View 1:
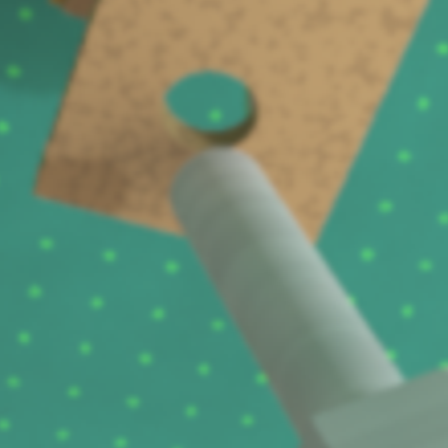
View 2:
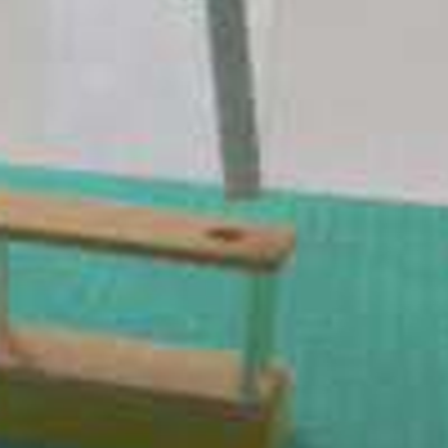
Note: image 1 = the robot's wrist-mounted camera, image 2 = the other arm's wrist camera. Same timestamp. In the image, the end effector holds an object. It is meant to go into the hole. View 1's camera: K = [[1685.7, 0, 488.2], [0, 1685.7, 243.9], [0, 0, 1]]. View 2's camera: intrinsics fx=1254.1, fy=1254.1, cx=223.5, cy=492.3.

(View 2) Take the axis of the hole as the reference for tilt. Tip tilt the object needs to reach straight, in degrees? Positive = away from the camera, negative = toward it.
+15°
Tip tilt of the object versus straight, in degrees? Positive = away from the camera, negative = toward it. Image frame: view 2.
-15°
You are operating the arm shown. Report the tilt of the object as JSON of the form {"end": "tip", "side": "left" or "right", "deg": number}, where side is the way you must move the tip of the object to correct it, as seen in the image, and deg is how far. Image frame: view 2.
{"end": "tip", "side": "left", "deg": 10}
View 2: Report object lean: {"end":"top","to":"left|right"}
{"end":"top","to":"left"}
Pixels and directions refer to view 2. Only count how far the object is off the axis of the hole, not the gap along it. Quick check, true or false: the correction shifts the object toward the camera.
True
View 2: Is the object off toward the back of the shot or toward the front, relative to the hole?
Toward the back
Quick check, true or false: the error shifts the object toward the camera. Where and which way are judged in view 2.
False
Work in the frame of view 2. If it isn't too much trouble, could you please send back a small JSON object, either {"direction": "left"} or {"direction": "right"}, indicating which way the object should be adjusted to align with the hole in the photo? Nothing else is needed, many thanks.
{"direction": "left"}
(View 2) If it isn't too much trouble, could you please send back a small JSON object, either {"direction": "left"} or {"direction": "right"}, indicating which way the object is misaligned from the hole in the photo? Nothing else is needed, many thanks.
{"direction": "right"}
